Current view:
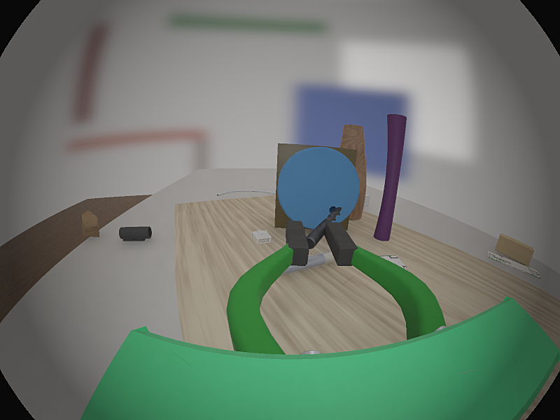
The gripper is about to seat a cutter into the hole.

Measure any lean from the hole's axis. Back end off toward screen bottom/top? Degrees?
Toward screen top, 2°

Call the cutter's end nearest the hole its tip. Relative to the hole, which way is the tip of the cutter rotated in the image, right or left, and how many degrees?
Right, 27 degrees
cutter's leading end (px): (338, 210)
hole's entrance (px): (333, 210)
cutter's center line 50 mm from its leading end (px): (326, 224)
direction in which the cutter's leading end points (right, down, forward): [0.46, -0.23, 0.86]
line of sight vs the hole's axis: 22 deg
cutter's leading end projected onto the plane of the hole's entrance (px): (336, 207)
